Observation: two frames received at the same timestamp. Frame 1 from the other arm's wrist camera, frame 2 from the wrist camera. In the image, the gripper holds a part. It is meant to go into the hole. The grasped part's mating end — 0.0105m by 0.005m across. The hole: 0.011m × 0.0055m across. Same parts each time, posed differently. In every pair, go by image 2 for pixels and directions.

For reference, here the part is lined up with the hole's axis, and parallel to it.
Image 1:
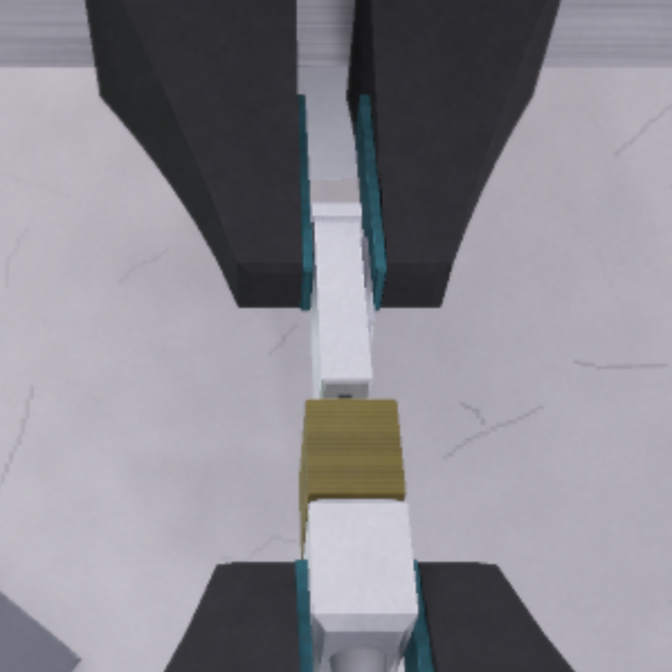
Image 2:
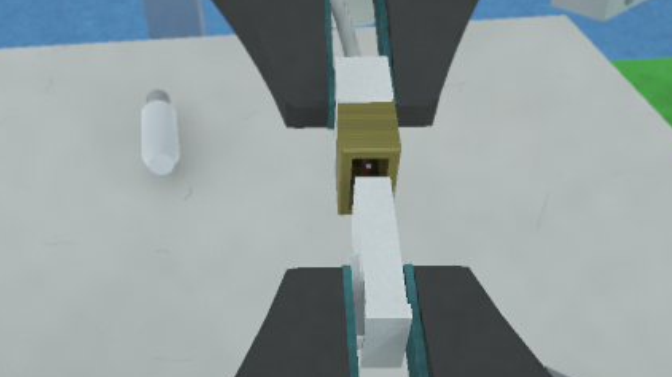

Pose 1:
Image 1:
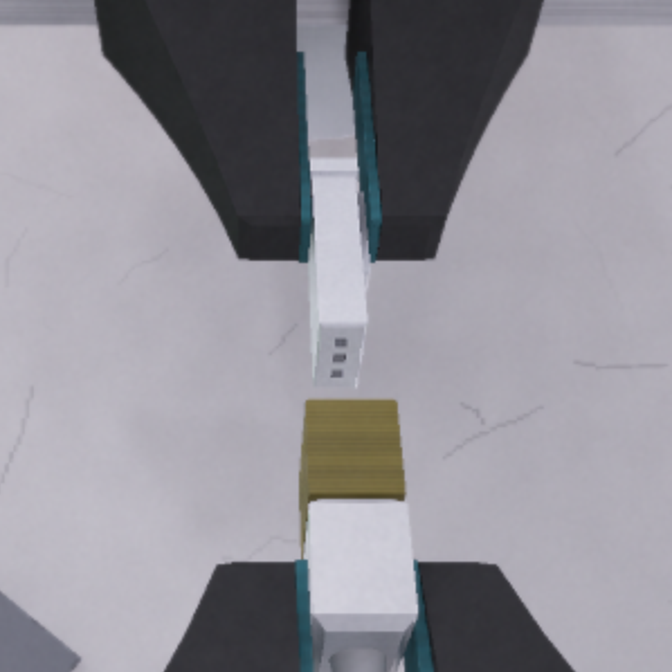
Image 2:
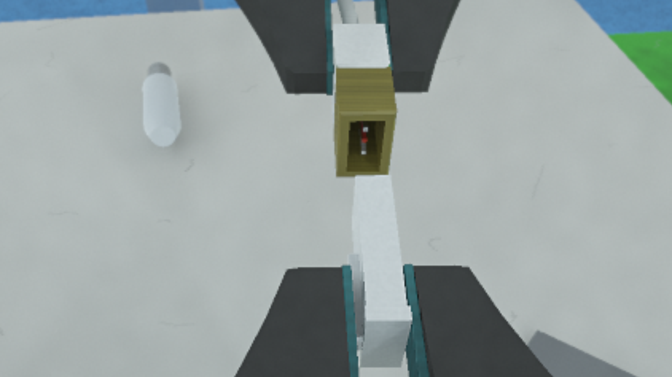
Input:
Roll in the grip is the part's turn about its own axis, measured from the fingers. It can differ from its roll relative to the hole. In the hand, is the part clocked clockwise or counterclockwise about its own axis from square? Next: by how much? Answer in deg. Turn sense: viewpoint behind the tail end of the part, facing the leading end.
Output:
0°
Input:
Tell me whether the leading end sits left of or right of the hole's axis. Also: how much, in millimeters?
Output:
0 mm
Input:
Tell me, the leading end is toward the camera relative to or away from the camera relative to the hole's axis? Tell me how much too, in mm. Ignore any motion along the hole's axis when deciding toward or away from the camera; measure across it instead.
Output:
0 mm
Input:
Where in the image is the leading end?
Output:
(370, 198)
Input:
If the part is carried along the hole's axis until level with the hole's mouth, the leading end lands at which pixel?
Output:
(365, 147)
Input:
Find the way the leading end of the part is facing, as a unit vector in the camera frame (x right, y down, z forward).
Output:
[-0.02, -0.80, 0.61]
